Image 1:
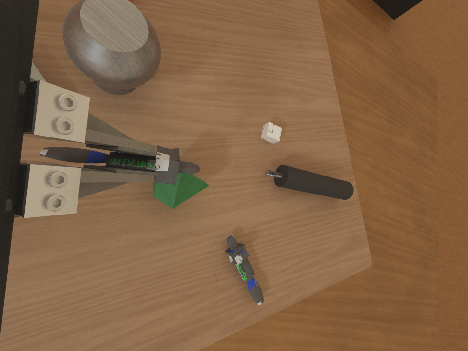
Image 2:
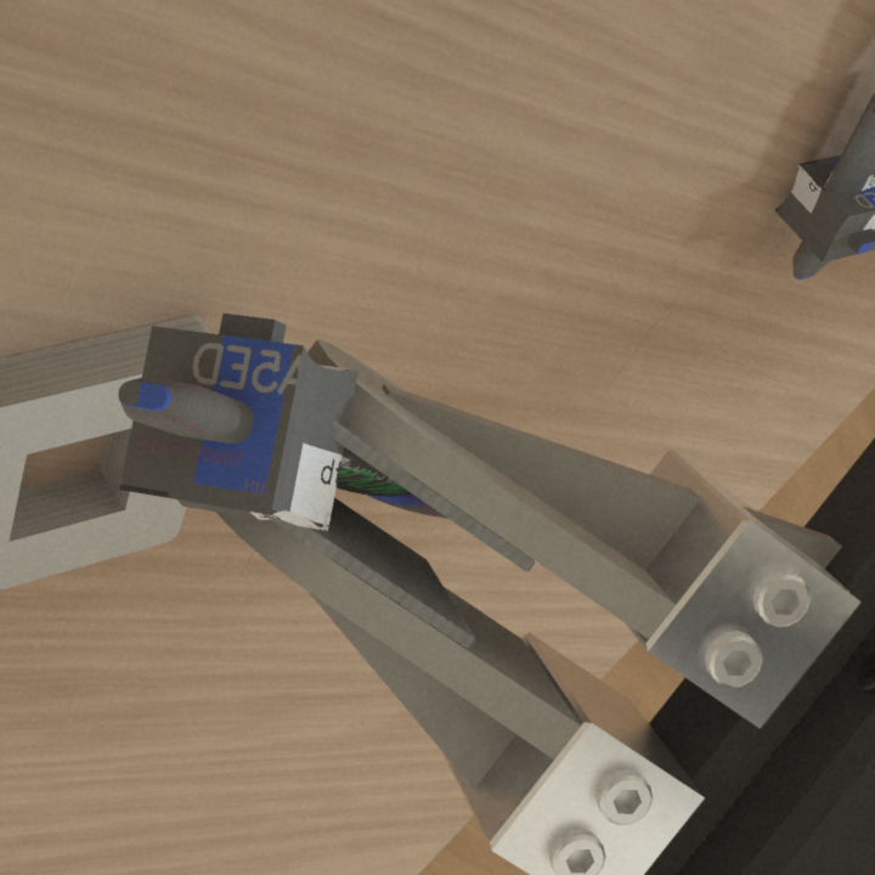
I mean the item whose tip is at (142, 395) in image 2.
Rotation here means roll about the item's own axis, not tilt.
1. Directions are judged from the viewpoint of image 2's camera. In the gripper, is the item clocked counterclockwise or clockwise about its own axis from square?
Counterclockwise

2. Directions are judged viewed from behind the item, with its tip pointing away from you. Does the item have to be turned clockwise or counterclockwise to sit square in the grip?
Counterclockwise

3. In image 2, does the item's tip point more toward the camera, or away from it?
Toward

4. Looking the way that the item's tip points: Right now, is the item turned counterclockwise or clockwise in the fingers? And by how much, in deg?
29.0 deg clockwise
